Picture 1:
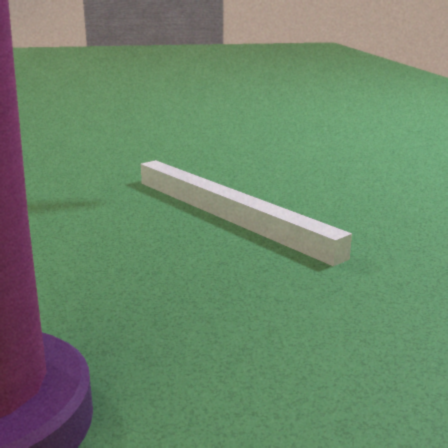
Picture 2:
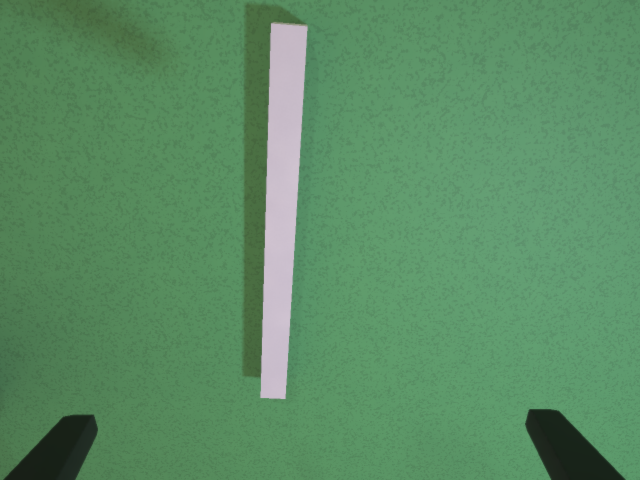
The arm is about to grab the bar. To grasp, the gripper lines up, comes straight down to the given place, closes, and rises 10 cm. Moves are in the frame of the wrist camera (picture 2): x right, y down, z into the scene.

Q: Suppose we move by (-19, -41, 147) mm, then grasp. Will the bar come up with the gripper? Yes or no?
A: Yes

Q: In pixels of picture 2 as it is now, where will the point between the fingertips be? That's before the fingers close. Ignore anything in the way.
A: (282, 246)

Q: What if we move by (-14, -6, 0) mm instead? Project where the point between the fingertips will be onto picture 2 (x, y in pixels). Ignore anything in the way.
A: (258, 394)

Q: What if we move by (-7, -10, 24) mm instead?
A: (292, 354)

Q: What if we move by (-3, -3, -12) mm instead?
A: (298, 425)

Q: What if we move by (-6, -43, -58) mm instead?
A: (263, 255)

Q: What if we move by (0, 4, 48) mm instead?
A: (315, 380)
